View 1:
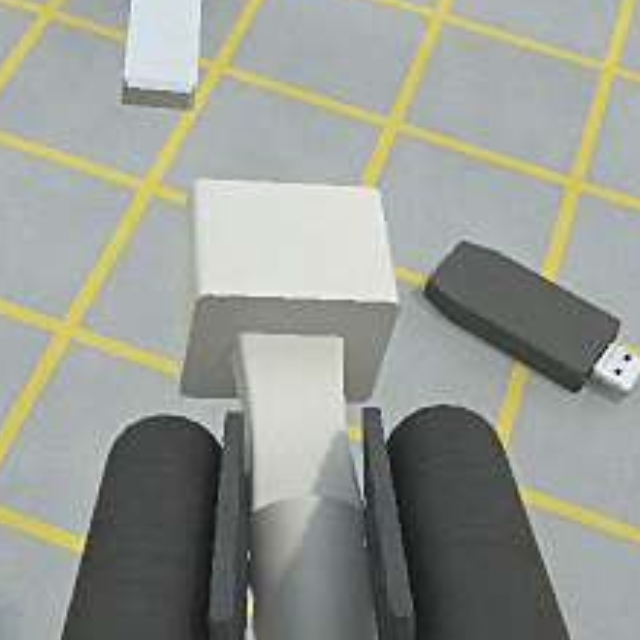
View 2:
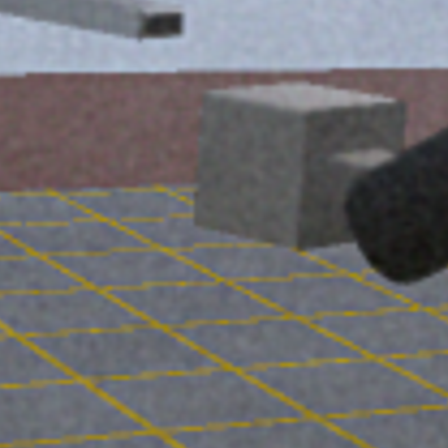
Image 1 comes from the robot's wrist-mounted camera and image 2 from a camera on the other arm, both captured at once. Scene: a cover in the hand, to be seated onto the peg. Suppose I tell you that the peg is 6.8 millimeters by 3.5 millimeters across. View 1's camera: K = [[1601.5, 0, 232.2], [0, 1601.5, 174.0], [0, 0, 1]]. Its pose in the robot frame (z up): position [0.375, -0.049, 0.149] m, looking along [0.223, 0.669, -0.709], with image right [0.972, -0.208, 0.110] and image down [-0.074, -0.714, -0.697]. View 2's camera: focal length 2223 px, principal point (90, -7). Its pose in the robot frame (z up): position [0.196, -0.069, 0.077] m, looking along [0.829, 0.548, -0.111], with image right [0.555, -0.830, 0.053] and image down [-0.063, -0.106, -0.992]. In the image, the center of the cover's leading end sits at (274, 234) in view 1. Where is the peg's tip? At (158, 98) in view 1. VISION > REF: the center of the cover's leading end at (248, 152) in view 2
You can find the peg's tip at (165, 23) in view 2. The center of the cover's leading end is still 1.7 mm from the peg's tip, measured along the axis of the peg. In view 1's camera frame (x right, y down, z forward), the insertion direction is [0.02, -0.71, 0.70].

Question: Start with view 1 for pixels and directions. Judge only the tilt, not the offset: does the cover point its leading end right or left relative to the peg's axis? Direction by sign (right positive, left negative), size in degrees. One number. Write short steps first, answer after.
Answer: Leading end at (274, 234)
30 mm back along its center line: (301, 492)
If it were straight, that would be at (274, 490)
The difference has a component of 27.5 px right
At about 11.54 px/mm, that's 27.5 / 11.54 = 2.4 mm
Its back end leans asin(2.4 / 30) = 5° that way, so its leading end points left
So: -5
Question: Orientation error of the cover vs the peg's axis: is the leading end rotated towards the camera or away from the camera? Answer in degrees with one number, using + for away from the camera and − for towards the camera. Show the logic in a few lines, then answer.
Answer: If it were straight, the cover would be seen about 48° from end-on
It's seen about 48° from end-on
Its back end leans 48 - 48 = 0°
So: 0
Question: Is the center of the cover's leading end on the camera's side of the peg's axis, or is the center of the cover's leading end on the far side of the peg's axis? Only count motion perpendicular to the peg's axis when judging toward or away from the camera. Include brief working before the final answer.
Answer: View 1: leading end at (274, 234), peg at (158, 98)
View 2: leading end at (248, 152), peg at (165, 23)
Let g be the gap along the axis, d the offset away from view 1's camera, and s the offset to the right in view 1
s ≈ 11.6 mm
In view 1 it looks 12.6 mm out along the axis: 0.68 g + 0.73 d - 0.04 s = 12.6
In view 2 it looks 12.9 mm across the axis (down is positive): 0.97 d - 0.25 s = 12.9
Solving: g = 1.7 mm, d = 16.3 mm
So: Far side
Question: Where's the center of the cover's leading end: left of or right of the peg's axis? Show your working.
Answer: Leading end at (274, 234), peg at (158, 98)
Gap along the axis ≈ 1.7 mm
Pushed straight on, it lands at (274, 222)
Its miss has a component of 120.1 px right
Scale that way ≈ 10.34 px/mm
Offset = 120.1 / 10.34 = 11.6 mm
So: Right
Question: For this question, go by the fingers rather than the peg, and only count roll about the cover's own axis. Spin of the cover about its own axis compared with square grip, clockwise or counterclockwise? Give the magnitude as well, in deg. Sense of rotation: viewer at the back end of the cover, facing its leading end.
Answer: Clockwise, 11°
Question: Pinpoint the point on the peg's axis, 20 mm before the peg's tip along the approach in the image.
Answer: (146, 259)
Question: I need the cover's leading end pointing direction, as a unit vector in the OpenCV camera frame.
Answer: [-0.06, -0.72, 0.69]
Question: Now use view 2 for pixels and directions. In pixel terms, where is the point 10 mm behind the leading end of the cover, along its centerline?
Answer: (319, 167)
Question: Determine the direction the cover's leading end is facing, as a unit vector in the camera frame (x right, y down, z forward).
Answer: [-0.74, -0.12, 0.67]
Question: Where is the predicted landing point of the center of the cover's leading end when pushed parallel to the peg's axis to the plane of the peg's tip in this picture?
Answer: (237, 149)
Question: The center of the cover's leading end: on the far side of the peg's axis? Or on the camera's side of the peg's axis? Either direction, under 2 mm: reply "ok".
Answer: Far side
